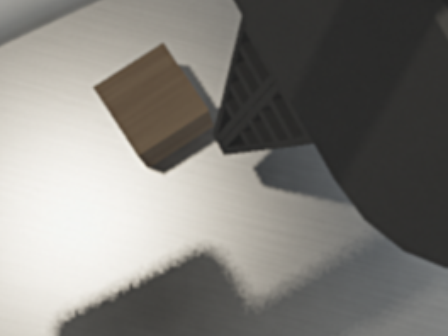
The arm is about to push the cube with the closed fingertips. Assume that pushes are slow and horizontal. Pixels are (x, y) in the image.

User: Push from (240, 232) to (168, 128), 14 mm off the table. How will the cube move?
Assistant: It slides along with almost no turn.
